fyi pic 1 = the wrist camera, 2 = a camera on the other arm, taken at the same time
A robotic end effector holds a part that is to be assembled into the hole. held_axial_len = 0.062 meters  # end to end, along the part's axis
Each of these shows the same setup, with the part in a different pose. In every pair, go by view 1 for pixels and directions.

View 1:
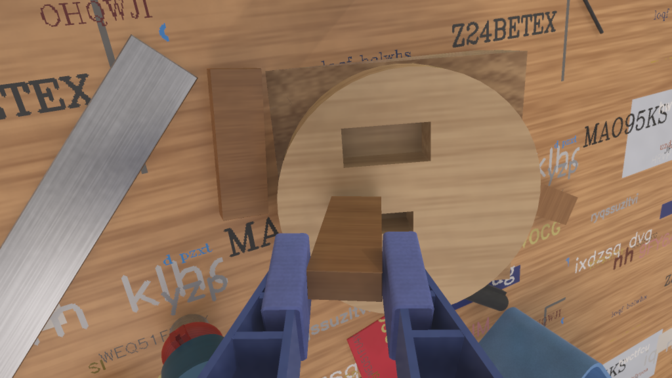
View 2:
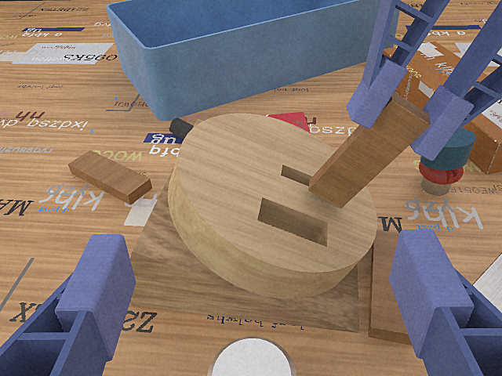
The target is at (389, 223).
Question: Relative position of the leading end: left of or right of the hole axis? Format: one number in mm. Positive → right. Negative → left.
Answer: -11
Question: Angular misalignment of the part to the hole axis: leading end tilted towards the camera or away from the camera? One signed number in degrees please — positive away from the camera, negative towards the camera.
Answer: 4
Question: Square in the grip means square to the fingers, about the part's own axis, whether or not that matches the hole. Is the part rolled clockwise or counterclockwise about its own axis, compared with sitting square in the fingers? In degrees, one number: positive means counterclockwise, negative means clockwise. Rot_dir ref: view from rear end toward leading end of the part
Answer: 0
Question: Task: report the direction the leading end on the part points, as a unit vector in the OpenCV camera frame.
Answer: [0.10, -0.30, 0.95]

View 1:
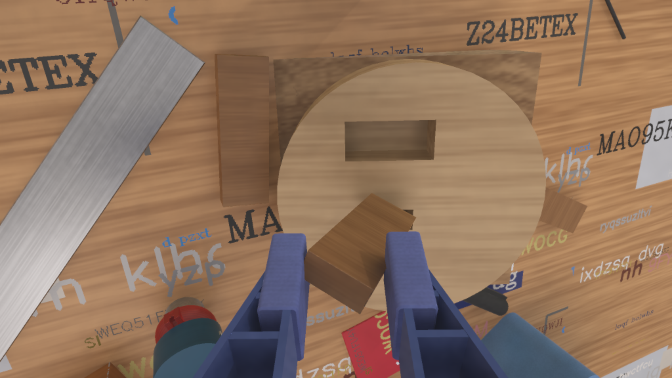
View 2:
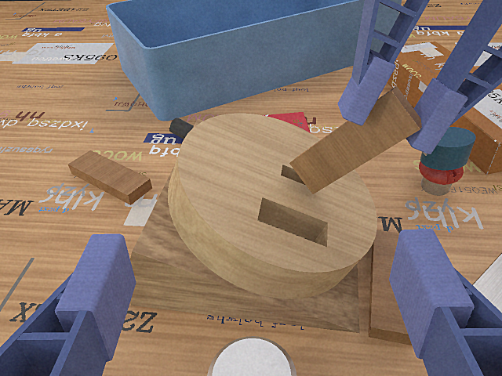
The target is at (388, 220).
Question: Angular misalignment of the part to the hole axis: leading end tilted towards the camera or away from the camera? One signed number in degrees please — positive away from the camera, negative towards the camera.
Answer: 11
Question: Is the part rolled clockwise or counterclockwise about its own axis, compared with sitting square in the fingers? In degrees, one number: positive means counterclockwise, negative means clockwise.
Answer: -26
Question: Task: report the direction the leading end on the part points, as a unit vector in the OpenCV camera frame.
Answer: [0.35, -0.24, 0.91]

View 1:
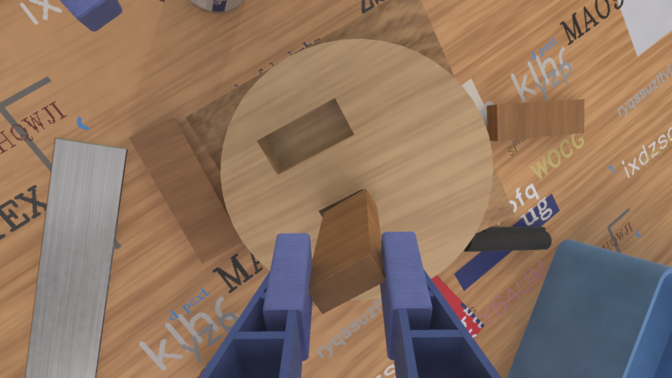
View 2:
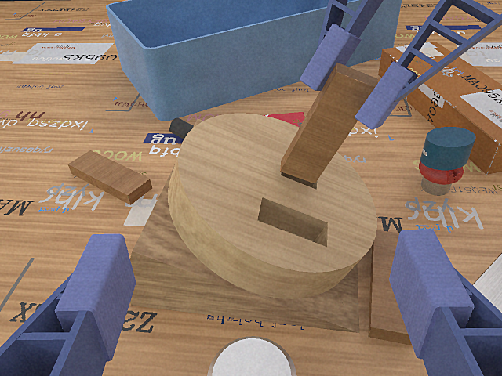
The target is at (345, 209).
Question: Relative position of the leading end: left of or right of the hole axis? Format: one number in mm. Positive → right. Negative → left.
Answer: 2
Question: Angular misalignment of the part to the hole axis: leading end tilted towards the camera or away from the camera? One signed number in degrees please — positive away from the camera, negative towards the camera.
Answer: 2
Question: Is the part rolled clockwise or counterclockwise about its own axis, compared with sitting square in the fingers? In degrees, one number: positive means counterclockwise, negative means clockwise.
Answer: 31
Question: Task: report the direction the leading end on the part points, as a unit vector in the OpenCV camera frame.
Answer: [0.05, -0.27, 0.96]
